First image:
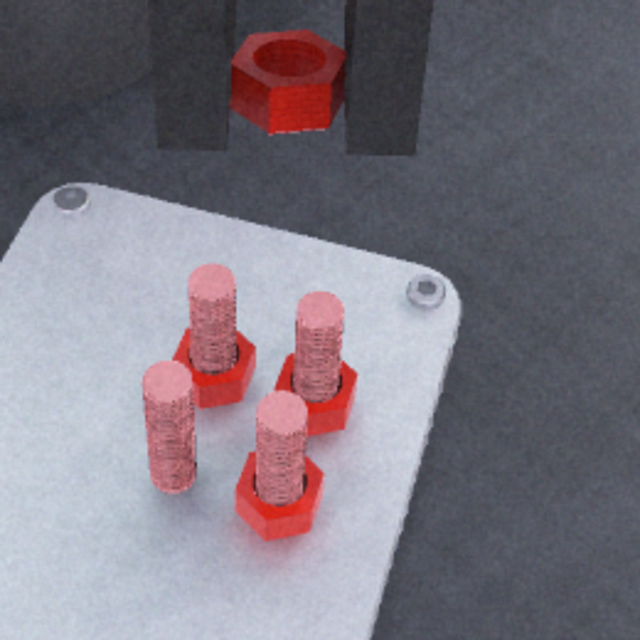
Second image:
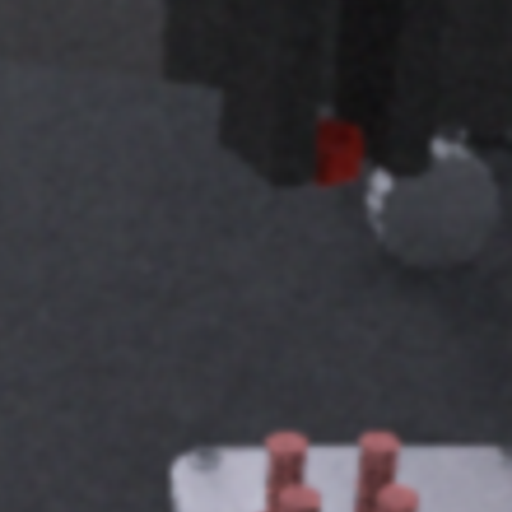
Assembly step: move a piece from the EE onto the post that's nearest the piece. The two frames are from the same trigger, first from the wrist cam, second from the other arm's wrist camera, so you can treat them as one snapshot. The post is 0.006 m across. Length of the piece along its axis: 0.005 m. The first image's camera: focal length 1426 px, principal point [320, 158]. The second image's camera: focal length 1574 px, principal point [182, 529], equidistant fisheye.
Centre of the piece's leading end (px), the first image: [288, 105]
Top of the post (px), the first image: [282, 411]
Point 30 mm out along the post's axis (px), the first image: [287, 237]
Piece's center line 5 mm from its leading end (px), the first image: [289, 58]
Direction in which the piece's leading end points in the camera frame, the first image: [-0.04, 0.83, 0.56]
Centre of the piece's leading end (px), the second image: [319, 167]
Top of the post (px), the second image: [288, 441]
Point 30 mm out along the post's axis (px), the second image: [299, 253]
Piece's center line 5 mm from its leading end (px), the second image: [325, 135]
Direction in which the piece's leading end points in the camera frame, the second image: [-0.09, 0.72, 0.68]
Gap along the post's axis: 44 mm
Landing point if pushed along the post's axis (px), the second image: [301, 454]
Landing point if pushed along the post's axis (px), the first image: [279, 381]
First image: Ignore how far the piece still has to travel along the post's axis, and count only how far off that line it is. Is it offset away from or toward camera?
Away
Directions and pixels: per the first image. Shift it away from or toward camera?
Toward
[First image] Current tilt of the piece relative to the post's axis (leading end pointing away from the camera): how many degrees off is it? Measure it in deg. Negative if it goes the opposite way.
-12
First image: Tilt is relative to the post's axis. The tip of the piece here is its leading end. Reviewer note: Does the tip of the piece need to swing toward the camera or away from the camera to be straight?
The tip needs to swing 12° away from the camera.
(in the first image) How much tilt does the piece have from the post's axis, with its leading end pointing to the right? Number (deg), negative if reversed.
0
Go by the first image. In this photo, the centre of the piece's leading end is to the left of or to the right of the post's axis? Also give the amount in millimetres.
0 mm
